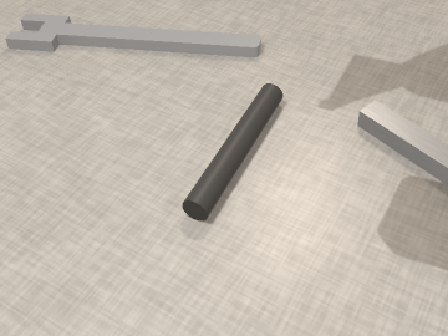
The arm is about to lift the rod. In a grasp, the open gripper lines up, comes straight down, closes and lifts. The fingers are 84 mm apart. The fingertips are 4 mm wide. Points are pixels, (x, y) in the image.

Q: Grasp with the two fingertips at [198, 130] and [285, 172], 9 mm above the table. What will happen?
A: It's held firmly, and lifts cleanly.
